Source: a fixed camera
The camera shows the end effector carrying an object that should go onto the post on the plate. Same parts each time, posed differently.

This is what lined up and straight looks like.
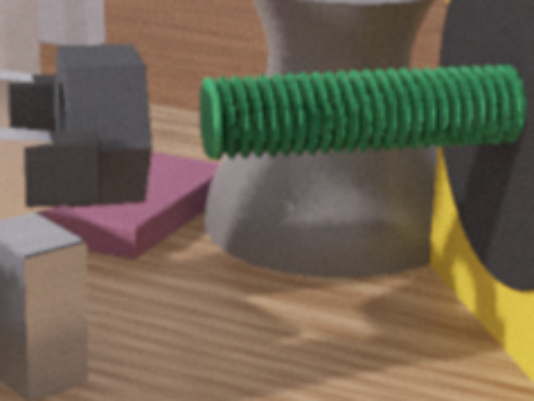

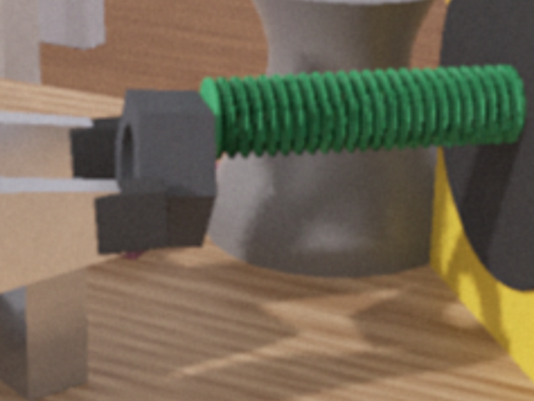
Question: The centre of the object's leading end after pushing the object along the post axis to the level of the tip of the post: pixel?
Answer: (206, 167)

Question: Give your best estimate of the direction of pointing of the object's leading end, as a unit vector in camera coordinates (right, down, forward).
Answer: [0.94, 0.02, 0.35]

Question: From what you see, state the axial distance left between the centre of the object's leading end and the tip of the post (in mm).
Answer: 1.3

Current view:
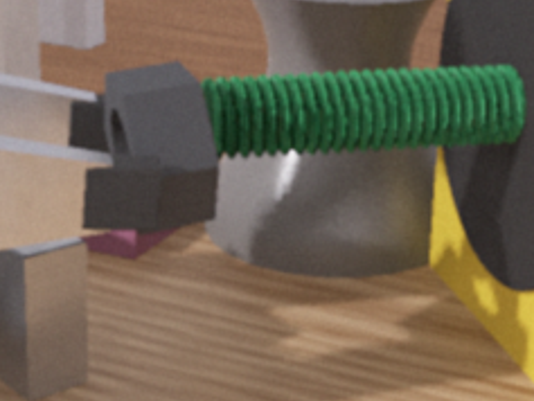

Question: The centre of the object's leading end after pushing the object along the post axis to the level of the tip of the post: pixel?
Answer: (214, 138)

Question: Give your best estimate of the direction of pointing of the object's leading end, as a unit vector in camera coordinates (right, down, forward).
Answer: [0.92, -0.18, 0.36]

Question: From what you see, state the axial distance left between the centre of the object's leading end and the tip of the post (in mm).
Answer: 3.8

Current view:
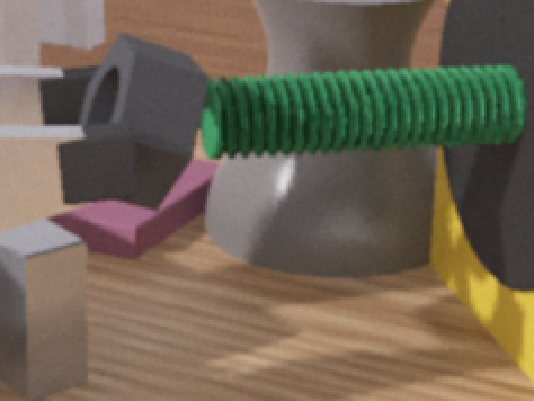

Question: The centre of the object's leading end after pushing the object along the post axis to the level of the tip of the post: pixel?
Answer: (213, 129)

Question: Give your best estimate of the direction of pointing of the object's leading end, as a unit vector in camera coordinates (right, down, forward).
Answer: [0.85, 0.28, 0.45]

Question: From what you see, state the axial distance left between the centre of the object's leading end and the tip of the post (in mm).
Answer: 8.9

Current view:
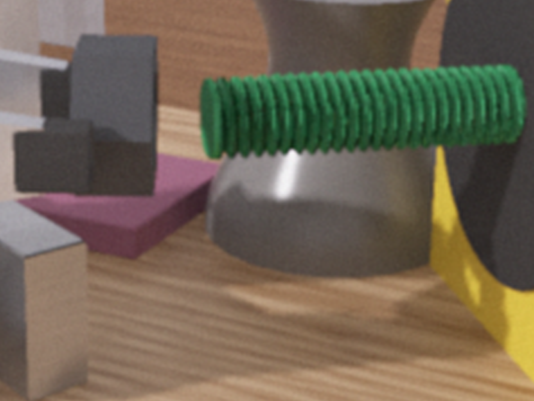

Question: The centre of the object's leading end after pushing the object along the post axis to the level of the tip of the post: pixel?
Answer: (211, 112)

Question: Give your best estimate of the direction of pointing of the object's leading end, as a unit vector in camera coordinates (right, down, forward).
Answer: [0.99, 0.01, 0.14]

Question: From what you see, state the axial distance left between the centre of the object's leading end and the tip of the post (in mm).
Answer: 12.4
